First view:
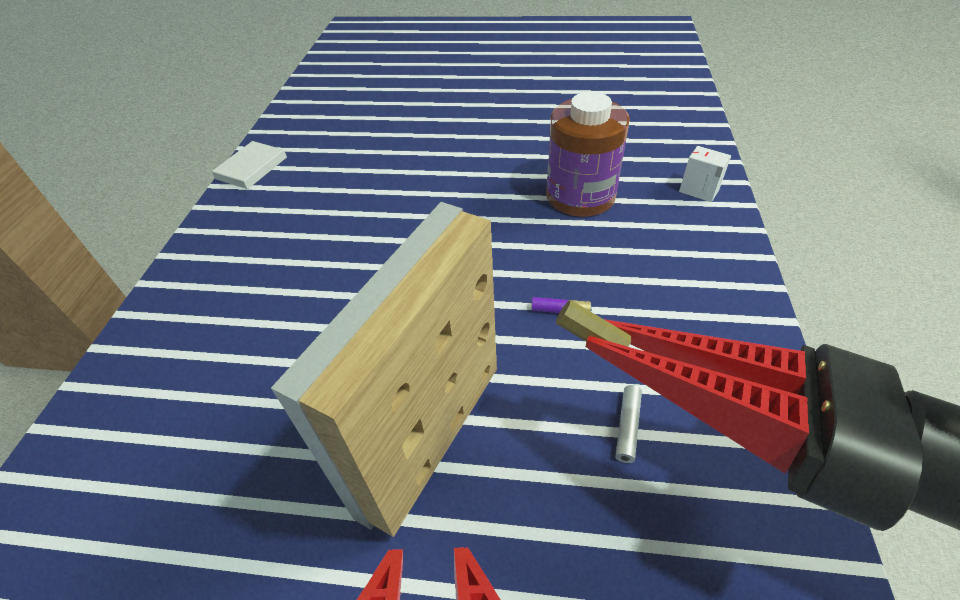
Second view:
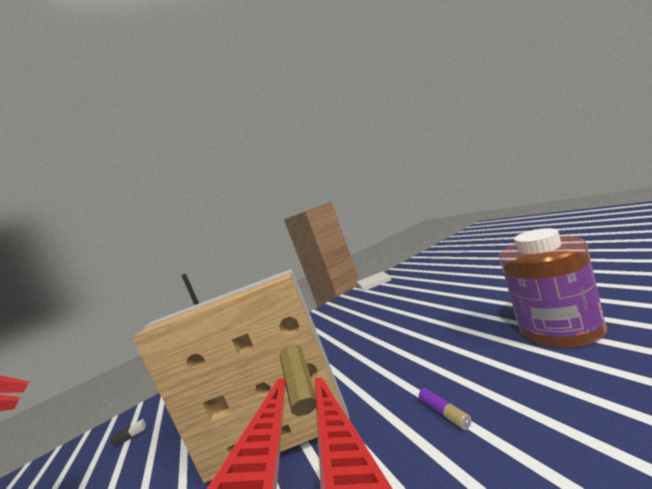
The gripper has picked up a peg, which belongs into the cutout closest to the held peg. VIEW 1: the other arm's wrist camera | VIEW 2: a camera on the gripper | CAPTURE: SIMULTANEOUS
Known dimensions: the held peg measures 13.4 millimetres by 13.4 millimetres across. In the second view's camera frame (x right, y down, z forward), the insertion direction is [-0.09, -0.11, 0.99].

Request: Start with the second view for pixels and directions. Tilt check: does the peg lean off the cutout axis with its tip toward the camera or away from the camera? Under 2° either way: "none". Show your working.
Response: Tip at (290, 352)
30 mm back along its center line: (301, 396)
If it were straight, that would be at (288, 381)
The difference has a component of 17.9 px away from the camera
At about 1.81 px/mm, that's 17.9 / 1.81 = 9.9 mm
Its rear end leans asin(9.9 / 30) = 19° that way, so its tip points toward the camera
Answer: Toward
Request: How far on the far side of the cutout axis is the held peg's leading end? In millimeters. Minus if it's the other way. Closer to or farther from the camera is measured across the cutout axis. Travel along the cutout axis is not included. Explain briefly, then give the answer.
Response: The second view: tip at (290, 352), cutout at (289, 326)
The first view: tip at (563, 311), cutout at (480, 287)
Let g be the gap along the axis, d the offset away from the second view's camera, and s the offset to the right in the second view
s ≈ 2.8 mm
In the second view it looks 15.7 mm out along the axis: 0.38 g + 0.93 d - 0.01 s = 15.7
In the first view it looks 43.7 mm out along the axis: 0.94 g + 0.15 d + 0.32 s = 43.7
Solving: g = 45.8 mm, d = -1.8 mm
Answer: -1.8
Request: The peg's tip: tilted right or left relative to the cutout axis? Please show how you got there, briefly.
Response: Tip at (290, 352)
30 mm back along its center line: (301, 396)
If it were straight, that would be at (288, 381)
The difference has a component of 14.9 px right
At about 1.93 px/mm, that's 14.9 / 1.93 = 7.7 mm
Its rear end leans asin(7.7 / 30) = 15° that way, so its tip points left
Answer: Left
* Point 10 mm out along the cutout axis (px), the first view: (497, 293)
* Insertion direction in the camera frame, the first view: [-0.88, -0.33, 0.35]
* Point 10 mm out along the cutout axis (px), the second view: (288, 331)
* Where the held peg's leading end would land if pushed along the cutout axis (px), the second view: (293, 324)
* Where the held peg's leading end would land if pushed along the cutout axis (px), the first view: (483, 282)
